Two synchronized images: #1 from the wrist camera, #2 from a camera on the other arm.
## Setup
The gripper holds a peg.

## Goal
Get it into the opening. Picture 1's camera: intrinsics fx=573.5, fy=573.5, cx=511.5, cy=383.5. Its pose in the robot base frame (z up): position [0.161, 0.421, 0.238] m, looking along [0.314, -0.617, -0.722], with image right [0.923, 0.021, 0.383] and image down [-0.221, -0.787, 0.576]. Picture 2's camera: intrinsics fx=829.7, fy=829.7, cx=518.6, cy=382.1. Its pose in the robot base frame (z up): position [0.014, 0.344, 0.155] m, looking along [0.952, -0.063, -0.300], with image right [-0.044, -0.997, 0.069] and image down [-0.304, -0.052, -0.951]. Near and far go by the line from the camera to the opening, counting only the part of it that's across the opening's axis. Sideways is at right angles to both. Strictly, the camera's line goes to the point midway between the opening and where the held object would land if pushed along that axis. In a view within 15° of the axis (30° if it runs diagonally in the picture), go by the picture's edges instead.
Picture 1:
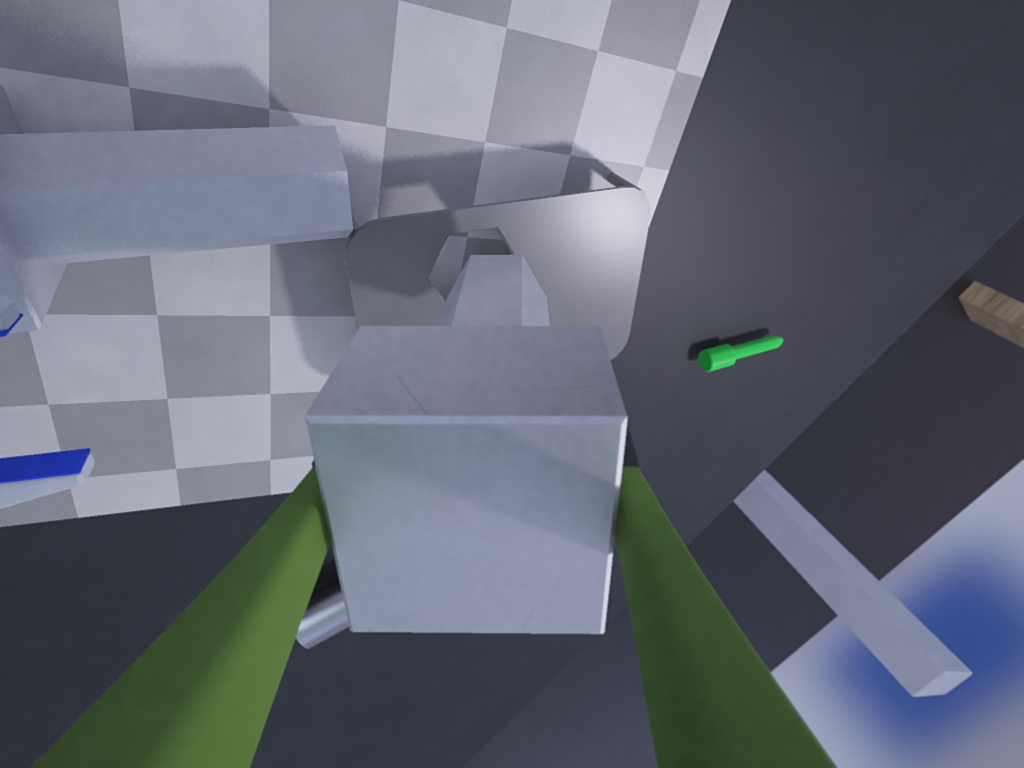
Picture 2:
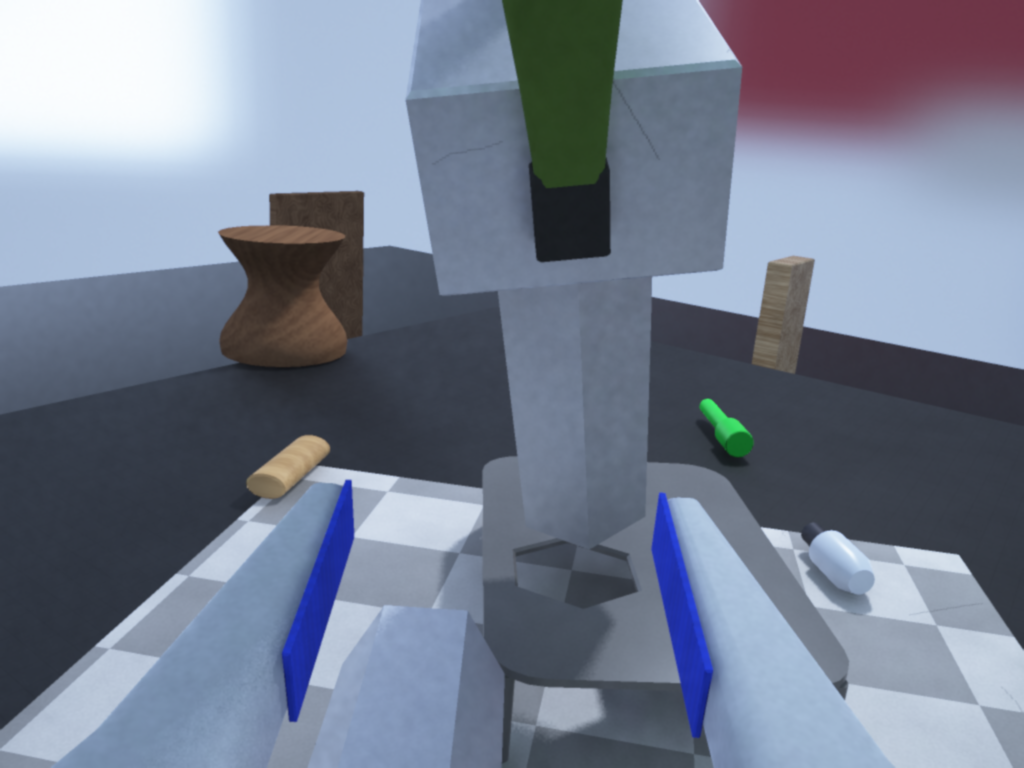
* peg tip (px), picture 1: (497, 296)
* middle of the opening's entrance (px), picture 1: (474, 271)
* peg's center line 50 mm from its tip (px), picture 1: (491, 351)
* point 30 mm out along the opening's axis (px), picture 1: (500, 304)
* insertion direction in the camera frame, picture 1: [-0.38, -0.58, 0.72]
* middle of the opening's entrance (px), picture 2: (575, 569)
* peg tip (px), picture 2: (582, 495)
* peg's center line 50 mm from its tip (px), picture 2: (575, 364)
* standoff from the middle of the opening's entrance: 23.7 mm
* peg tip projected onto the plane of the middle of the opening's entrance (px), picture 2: (574, 567)
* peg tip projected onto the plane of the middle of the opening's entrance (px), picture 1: (476, 271)
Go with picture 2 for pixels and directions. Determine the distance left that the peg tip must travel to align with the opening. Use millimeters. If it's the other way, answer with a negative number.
-0.1
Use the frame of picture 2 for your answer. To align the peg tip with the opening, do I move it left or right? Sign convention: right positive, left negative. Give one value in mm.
0.1
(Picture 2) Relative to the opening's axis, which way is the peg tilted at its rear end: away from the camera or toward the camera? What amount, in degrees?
toward, 25°
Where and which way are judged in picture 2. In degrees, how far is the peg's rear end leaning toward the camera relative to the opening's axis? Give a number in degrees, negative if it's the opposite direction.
25
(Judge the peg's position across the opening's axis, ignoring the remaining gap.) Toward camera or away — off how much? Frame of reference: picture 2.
1.1 mm away from the camera.
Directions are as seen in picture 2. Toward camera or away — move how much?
1.1 mm toward the camera.
